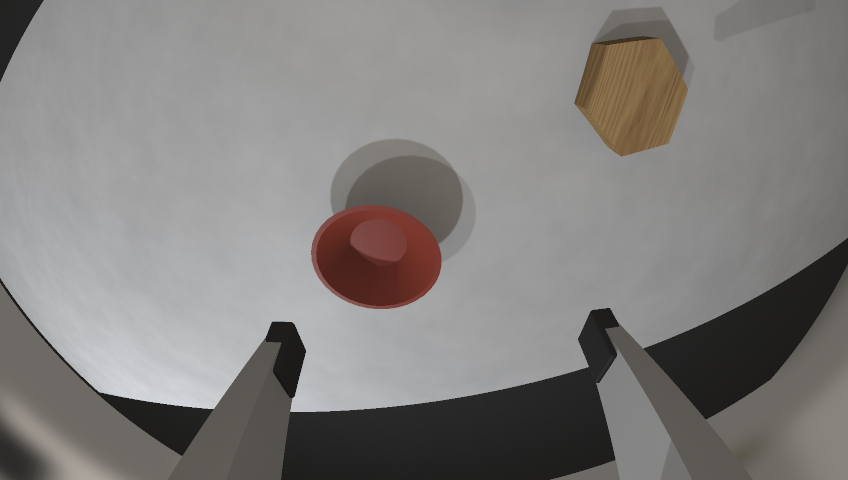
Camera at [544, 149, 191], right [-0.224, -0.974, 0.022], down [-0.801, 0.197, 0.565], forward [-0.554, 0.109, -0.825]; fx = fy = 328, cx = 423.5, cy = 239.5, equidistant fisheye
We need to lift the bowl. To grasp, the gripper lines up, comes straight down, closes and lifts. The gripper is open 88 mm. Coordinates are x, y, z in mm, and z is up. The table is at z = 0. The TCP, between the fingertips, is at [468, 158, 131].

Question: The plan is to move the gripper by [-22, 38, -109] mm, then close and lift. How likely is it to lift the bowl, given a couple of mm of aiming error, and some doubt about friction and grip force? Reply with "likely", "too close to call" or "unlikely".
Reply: too close to call
